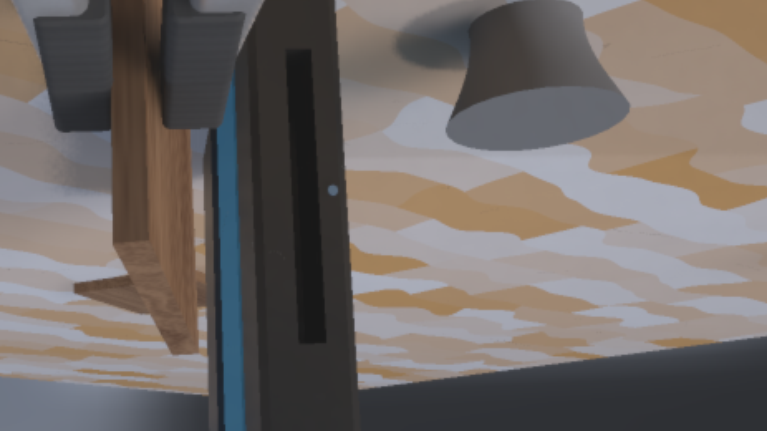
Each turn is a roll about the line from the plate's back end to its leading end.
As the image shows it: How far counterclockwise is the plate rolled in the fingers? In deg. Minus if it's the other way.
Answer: -0.4
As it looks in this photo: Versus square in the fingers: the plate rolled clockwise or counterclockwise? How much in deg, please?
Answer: 0.4° clockwise
